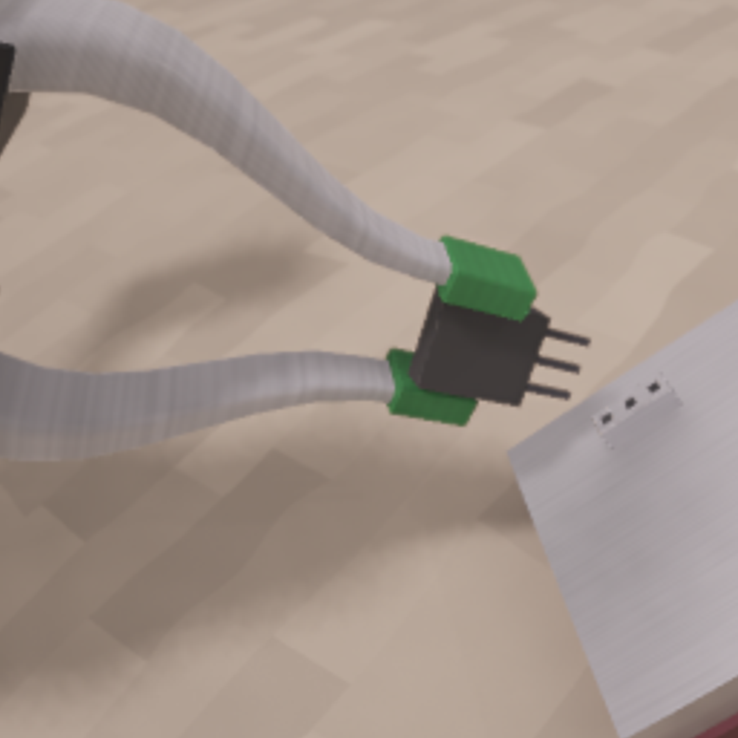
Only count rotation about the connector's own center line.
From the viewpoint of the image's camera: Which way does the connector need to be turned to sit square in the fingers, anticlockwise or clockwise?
clockwise
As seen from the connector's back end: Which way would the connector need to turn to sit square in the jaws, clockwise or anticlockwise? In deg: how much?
19° clockwise
